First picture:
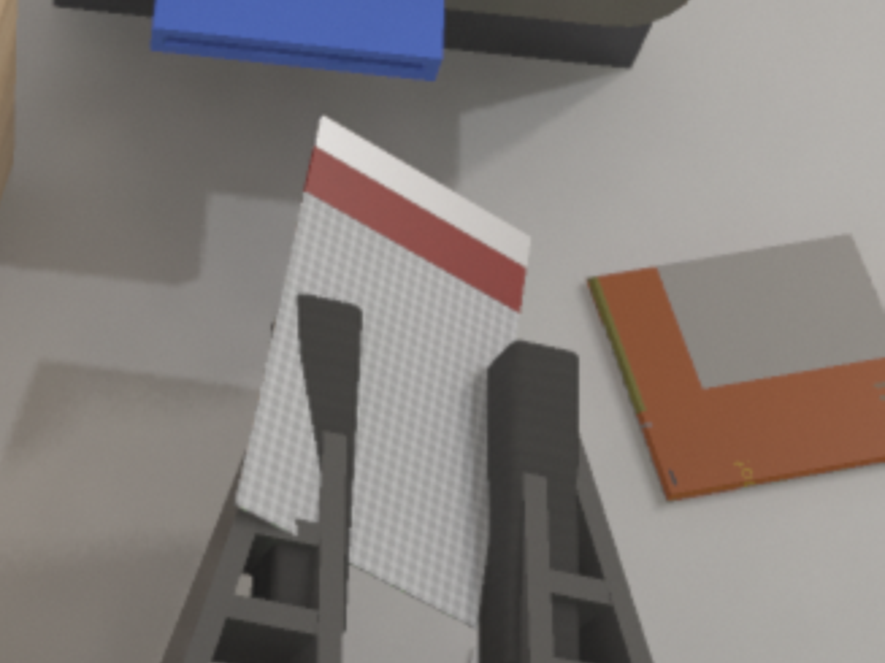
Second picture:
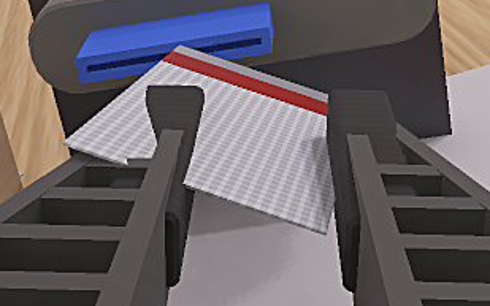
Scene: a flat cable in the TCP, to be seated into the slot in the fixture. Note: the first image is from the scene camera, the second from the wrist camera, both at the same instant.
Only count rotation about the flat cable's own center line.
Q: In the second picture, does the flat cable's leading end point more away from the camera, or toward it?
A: away

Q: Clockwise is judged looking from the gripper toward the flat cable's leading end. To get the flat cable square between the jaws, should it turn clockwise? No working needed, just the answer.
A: no

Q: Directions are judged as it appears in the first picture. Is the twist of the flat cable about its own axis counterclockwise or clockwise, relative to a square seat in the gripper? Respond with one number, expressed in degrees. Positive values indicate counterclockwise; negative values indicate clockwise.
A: -15.5

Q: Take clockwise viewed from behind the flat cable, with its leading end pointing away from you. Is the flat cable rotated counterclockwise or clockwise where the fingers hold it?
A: clockwise

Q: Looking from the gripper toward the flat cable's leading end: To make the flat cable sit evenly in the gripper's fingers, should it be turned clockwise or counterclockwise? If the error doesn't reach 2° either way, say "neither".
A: counterclockwise
